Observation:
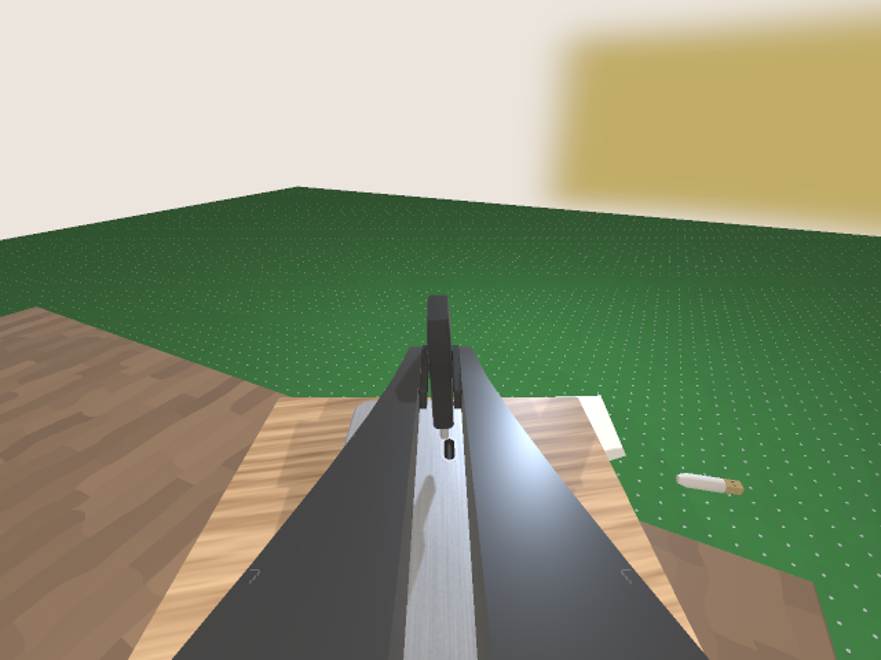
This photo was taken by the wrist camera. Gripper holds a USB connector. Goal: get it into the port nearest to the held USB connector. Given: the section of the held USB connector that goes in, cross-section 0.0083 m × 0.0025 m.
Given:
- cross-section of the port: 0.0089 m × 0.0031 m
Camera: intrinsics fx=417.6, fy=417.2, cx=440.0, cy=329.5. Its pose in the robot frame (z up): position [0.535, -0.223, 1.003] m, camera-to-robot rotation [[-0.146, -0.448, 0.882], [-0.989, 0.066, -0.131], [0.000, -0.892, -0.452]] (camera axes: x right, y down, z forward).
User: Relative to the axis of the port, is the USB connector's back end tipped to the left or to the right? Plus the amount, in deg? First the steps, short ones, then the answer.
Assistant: Tip at (444, 429)
30 mm back along its center line: (440, 349)
If it were straight, that would be at (444, 339)
The difference has a component of 4.5 px to the left
At about 3.86 px/mm, that's 4.5 / 3.86 = 1.2 mm
Its back end leans asin(1.2 / 30) = 2° that way, so its tip points to the right
So: 2° left
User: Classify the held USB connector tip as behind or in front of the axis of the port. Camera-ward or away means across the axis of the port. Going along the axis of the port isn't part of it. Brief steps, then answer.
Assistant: Tip at (444, 429), port at (449, 449)
Gap along the axis ≈ 6.9 mm
Pushed straight in, it lands at (444, 446)
Its miss has a component of 2.1 px away from the viewer
Scale that way ≈ 2.32 px/mm
Offset = 2.1 / 2.32 = 0.9 mm
So: Behind
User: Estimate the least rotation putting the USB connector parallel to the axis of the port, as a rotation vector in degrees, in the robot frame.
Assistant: [4, 8, 0]
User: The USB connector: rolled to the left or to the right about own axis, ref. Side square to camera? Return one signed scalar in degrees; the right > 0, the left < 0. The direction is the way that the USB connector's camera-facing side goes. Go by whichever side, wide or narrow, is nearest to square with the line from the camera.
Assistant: -2
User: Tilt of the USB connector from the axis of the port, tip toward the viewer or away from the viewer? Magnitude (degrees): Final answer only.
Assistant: 9° away
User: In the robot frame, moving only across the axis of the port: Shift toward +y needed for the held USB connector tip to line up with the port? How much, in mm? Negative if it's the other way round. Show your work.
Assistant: Move to the right ≈ 1.6 mm, along [-0.17, -0.99, 0.00]
Move away from the viewer ≈ -0.9 mm, along [0.99, -0.17, 0.00]
y: 1.6 × -0.99 + -0.9 × -0.17 = -1.4 mm
So: -1.4
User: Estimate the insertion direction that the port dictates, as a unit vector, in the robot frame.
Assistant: [0.00, 0.00, -1.00]
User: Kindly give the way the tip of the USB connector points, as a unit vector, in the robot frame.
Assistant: [0.14, -0.06, -0.99]
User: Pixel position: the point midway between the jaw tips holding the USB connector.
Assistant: (440, 353)
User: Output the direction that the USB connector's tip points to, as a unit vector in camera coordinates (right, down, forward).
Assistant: [0.04, 0.81, 0.58]
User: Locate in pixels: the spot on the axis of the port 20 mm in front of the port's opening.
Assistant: (450, 394)
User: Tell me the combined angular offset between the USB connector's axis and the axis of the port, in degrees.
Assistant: 9
